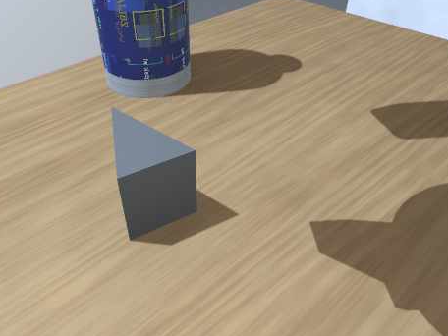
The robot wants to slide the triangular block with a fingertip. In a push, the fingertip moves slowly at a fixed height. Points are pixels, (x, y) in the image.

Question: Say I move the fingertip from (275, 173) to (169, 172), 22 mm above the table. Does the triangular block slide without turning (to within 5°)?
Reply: No
